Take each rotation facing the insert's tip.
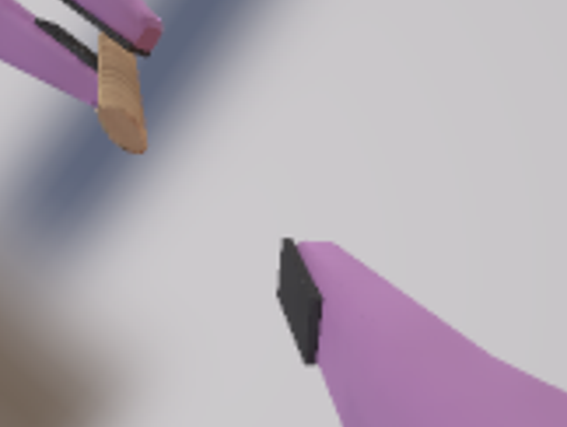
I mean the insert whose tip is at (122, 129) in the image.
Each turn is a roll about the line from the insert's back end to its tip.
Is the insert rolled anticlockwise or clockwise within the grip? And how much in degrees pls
clockwise, 16°
